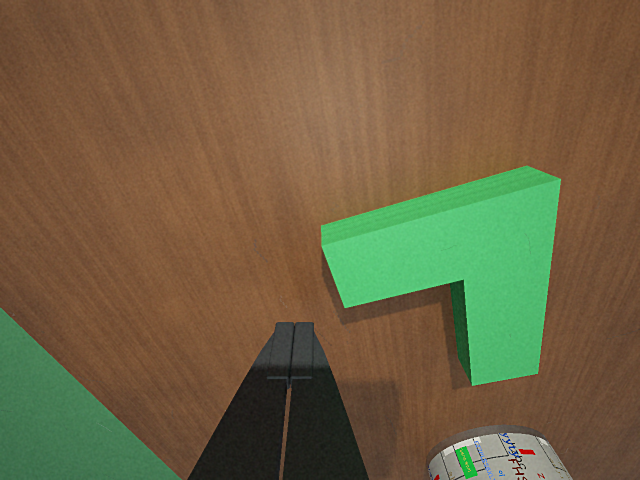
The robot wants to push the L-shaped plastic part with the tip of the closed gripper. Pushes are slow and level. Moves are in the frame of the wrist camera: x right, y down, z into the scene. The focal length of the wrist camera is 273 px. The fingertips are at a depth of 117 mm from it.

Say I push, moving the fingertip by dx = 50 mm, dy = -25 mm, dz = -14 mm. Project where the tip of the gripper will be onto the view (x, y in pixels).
[423, 272]

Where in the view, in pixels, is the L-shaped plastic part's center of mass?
[464, 281]

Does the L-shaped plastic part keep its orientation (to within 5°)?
No

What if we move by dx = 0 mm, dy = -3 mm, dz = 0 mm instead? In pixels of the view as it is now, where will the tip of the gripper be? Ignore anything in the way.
[295, 320]
